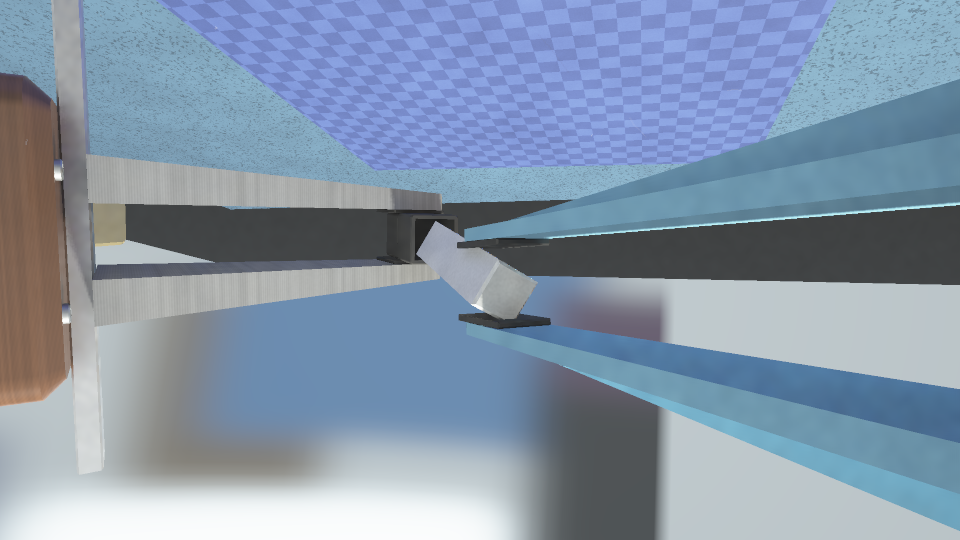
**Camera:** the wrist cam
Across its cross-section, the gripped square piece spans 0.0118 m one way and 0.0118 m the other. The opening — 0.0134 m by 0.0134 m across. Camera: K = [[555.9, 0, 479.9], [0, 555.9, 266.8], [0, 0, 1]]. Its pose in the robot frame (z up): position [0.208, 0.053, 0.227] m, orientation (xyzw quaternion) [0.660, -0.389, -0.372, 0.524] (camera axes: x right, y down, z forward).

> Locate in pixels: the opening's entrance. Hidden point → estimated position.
(434, 239)
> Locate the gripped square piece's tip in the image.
(441, 246)
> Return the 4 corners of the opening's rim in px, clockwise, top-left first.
(415, 218), (454, 219), (453, 259), (414, 260)
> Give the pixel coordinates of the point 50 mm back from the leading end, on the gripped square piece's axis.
(499, 289)
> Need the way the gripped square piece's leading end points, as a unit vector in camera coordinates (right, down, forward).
[-0.34, -0.24, 0.91]
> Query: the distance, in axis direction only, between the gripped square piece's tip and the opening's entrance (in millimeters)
8.6 mm
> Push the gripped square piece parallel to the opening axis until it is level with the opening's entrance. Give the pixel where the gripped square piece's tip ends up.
(432, 244)
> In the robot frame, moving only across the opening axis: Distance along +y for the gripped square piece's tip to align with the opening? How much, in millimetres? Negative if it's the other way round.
-0.5
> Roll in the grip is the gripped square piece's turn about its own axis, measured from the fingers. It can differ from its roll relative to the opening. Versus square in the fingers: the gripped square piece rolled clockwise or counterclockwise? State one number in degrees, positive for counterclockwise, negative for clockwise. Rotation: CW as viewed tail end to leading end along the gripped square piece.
-29
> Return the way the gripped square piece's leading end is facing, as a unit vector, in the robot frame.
[-0.93, -0.03, -0.36]
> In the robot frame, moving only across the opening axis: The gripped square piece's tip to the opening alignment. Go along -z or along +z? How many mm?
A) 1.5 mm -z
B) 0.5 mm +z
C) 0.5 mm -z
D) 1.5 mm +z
A
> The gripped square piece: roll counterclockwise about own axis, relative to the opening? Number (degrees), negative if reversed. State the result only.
-28
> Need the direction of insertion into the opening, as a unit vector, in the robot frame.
[-0.97, 0.00, -0.23]
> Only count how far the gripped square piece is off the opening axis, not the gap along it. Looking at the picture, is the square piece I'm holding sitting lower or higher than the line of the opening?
lower
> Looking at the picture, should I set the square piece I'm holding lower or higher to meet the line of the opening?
higher
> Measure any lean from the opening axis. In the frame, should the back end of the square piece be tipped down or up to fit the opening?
up
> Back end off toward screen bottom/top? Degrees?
Toward screen bottom, 8°
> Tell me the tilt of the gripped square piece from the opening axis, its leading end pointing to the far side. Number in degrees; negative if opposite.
1
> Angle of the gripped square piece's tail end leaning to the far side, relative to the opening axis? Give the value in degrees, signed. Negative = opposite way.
-1
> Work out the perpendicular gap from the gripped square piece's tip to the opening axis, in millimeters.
1.6 mm
